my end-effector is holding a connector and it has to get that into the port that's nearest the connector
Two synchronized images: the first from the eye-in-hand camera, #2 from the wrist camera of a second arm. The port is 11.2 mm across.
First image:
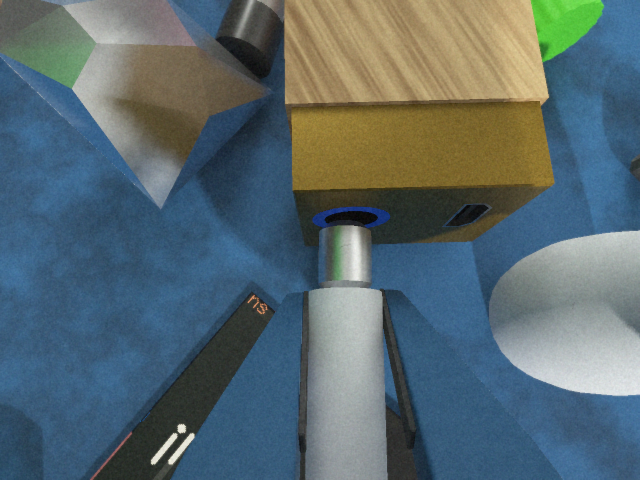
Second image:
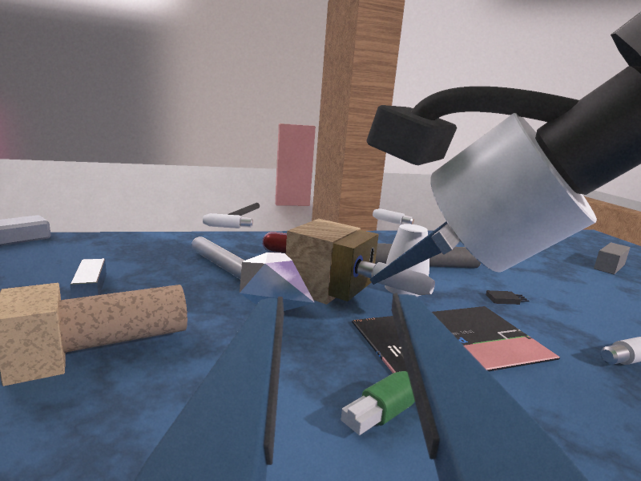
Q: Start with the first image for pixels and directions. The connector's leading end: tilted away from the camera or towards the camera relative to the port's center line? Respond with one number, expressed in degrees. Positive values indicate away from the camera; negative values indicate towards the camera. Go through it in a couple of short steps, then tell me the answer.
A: If it were straight, the connector would be seen about 74° from end-on
It's seen about 73° from end-on
Its rear end leans 74 - 73 = 1° towards the camera, so its leading end points away from the camera
So: 1
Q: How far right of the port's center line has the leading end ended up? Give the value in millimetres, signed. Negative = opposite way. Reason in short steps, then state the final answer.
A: Leading end at (344, 225), port at (351, 219)
Gap along the axis ≈ 1.4 mm
Pushed straight in, it lands at (344, 219)
Its miss has a component of 6.4 px left
Scale that way ≈ 4.79 px/mm
Offset = 6.4 / 4.79 = 1.3 mm
So: -1.3
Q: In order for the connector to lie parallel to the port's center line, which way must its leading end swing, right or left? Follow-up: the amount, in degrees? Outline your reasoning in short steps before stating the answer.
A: Leading end at (344, 225)
30 mm back along its center line: (345, 377)
If it were straight, that would be at (351, 377)
The difference has a component of 5.8 px left
At about 5.28 px/mm, that's 5.8 / 5.28 = 1.1 mm
Its rear end leans asin(1.1 / 30) = 2° that way, so its leading end points right
So: Left, 2 deg
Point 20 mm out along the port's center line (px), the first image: (355, 316)
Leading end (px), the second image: (359, 267)
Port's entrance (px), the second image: (358, 266)
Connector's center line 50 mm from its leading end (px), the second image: (426, 285)
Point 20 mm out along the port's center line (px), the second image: (384, 273)
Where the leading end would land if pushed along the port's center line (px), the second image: (357, 266)
